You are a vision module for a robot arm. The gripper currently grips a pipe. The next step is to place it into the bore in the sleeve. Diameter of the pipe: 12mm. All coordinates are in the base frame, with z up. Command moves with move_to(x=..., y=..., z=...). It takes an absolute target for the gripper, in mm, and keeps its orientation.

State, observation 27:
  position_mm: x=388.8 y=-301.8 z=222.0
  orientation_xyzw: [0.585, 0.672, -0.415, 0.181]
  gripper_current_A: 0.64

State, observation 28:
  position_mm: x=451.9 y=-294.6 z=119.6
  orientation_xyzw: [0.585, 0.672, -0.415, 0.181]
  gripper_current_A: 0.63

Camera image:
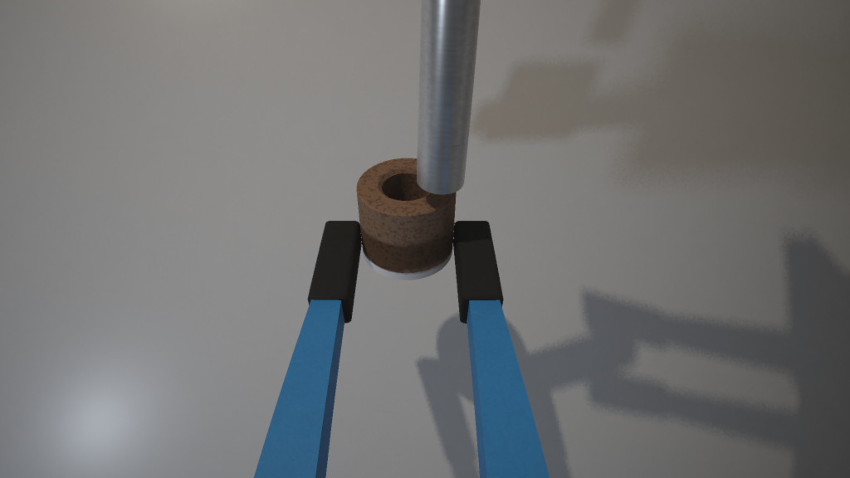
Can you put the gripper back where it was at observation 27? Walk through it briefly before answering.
Now at x=451.9 y=-294.6 z=119.6
Move by x=-63.1 y=-7.2 z=102.4
x: 451.9 - 63.1 = 388.8
y: -294.6 - 7.2 = -301.8
z: 119.6 + 102.4 = 222.0
=> move_to(x=388.8, y=-301.8, z=222.0)
